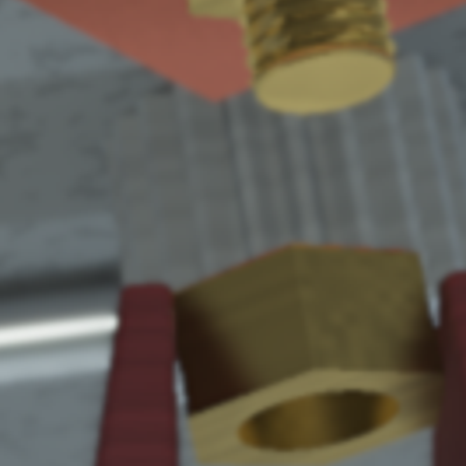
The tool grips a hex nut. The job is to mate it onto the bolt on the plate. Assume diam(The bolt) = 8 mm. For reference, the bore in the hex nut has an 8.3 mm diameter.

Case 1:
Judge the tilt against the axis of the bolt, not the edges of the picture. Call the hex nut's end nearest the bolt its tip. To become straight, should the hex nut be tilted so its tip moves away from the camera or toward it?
It should be tilted so its tip moves toward the camera.
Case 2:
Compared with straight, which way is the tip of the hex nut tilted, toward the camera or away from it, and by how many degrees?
Away from the camera, 3°
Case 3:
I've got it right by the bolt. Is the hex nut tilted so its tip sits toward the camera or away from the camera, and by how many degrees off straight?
Tip away from the camera, 3°
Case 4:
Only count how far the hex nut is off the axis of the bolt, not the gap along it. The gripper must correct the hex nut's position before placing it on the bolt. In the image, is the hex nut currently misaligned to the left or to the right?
To the left
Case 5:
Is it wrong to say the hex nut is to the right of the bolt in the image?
Yes
